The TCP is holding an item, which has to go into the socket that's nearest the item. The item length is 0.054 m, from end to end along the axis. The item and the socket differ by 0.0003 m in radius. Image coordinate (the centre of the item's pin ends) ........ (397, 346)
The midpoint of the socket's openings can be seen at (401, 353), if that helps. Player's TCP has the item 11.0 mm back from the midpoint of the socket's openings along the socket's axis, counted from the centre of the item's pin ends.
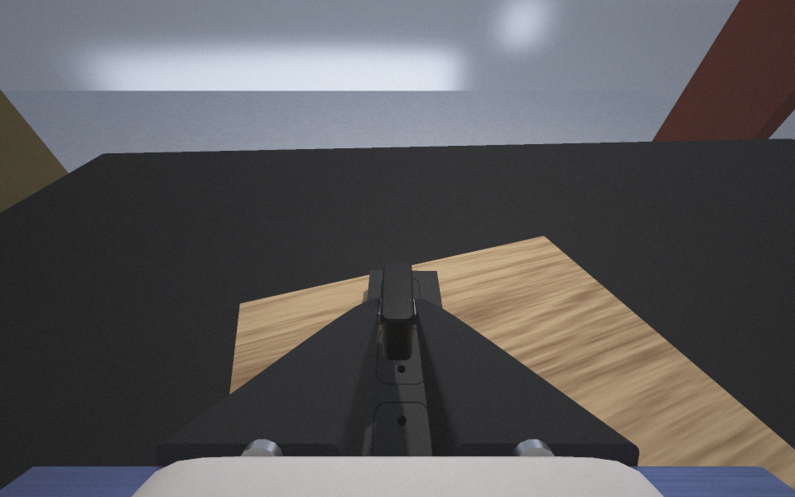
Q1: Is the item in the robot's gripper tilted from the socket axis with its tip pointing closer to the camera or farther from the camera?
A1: farther
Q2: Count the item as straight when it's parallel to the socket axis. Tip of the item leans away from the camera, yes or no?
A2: Yes
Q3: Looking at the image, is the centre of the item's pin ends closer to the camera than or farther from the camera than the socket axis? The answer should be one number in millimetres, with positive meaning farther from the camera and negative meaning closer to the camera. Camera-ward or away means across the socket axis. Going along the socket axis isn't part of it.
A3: -1.3
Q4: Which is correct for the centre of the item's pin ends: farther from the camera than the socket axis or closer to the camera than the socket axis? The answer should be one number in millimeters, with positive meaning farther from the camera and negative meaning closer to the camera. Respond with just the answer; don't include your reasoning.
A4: -1.3
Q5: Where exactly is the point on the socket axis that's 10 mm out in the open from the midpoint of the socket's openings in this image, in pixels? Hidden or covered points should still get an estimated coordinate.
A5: (401, 345)
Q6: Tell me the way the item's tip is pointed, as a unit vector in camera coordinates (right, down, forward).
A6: [0.00, 0.74, 0.68]
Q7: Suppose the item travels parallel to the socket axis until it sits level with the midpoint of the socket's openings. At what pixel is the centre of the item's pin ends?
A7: (397, 355)
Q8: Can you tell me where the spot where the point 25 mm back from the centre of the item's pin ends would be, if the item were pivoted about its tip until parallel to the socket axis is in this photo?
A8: (398, 322)
